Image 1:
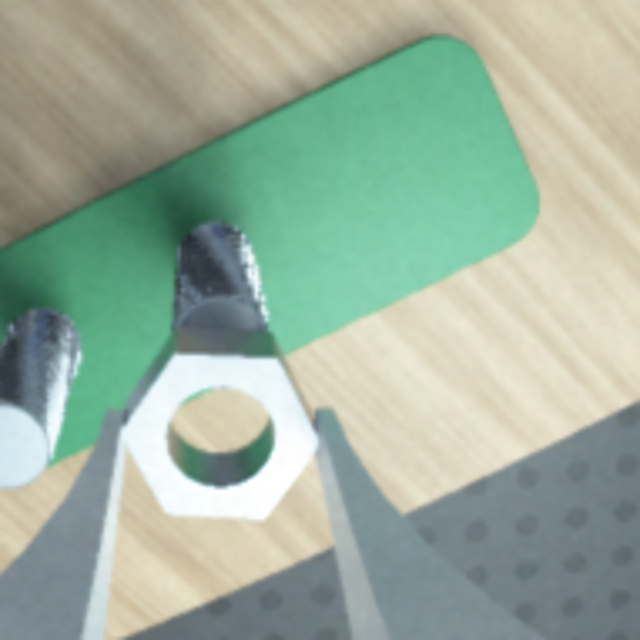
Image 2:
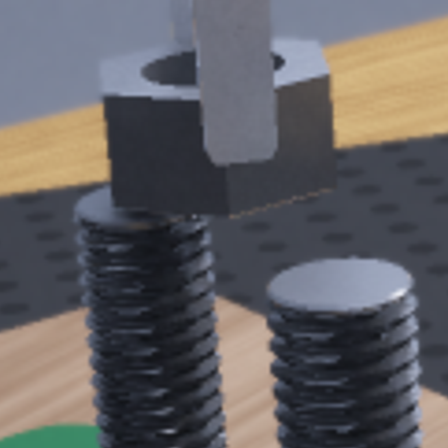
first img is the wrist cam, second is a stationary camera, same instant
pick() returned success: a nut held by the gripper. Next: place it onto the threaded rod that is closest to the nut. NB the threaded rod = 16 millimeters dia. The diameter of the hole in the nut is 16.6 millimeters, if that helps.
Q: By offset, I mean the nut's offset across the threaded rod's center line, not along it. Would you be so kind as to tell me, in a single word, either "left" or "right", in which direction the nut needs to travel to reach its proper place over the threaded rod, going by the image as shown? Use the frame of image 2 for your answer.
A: left
